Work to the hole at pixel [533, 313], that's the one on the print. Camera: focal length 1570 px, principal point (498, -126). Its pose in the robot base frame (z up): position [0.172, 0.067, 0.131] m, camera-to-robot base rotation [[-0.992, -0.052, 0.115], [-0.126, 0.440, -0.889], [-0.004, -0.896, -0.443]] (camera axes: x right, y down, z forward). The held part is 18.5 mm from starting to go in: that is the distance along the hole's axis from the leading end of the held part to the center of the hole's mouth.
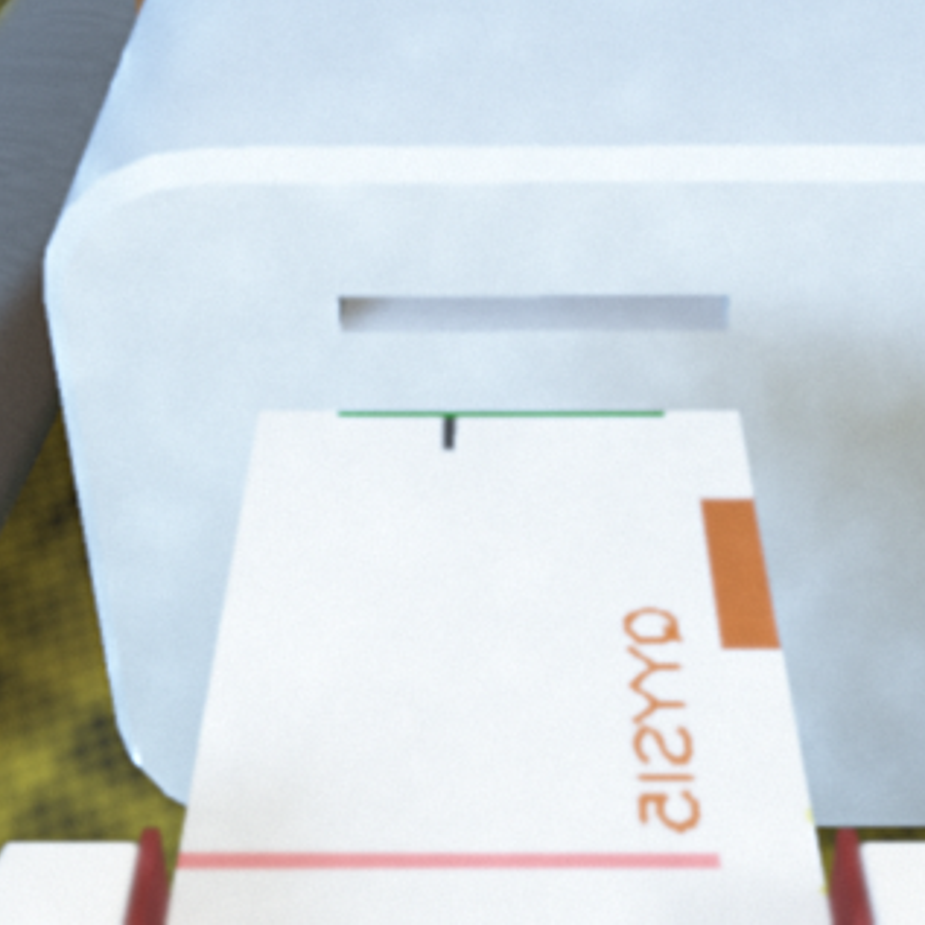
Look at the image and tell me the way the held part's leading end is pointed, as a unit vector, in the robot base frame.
[0.13, -0.99, 0.00]
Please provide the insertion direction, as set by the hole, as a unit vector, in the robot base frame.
[0.13, -0.99, 0.00]
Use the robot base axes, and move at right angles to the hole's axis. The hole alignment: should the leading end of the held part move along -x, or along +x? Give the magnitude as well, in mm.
2.1 mm -x
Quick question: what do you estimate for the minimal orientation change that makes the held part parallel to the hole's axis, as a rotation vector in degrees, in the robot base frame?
[0, 0, 0]
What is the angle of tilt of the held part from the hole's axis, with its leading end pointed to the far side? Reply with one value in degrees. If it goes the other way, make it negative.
0
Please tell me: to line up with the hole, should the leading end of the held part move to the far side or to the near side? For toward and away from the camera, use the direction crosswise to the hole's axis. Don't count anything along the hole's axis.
far side
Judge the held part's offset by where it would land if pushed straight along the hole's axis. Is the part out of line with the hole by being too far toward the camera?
Yes
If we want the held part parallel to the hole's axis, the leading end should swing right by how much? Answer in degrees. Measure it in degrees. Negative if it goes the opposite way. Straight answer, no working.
0
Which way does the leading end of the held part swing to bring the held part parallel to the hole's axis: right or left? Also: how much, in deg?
0 deg
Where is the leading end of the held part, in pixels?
(498, 423)
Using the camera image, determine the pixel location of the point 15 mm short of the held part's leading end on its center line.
(498, 693)
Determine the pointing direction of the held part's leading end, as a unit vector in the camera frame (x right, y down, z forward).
[0.00, -0.44, 0.90]
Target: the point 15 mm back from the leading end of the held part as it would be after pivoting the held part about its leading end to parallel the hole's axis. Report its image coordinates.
(498, 693)
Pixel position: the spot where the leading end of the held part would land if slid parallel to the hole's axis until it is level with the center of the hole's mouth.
(498, 194)
